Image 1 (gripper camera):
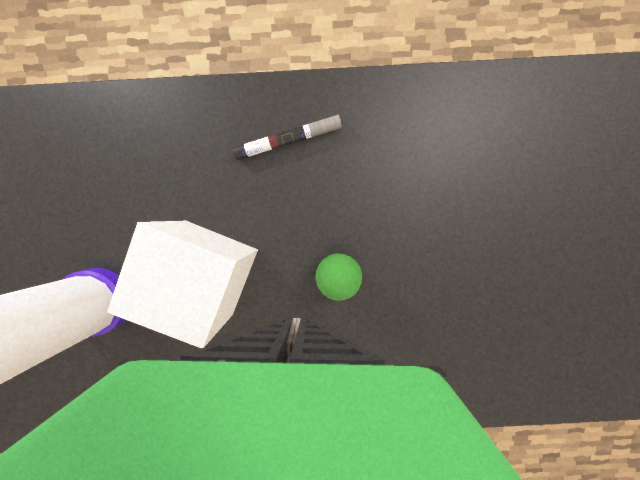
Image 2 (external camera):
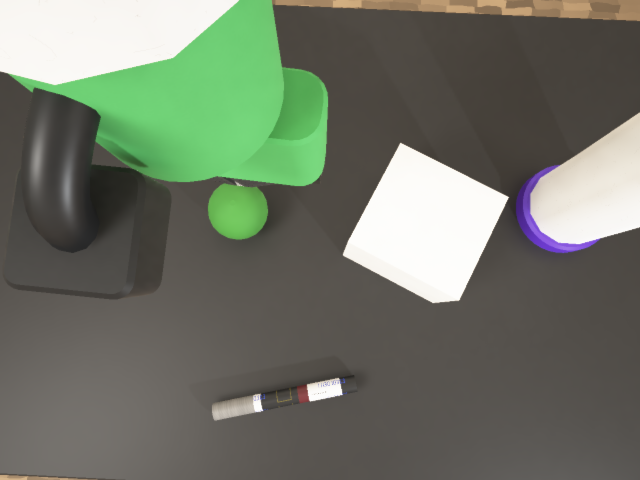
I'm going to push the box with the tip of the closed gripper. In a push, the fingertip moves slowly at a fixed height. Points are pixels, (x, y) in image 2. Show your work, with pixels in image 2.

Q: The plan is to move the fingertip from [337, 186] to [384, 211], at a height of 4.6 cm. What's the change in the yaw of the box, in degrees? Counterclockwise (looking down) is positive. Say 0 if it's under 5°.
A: Center of mass: [418, 228]
The line of the push goes through the center of mass.
That leaves almost no lever to turn it.
Answer: 0
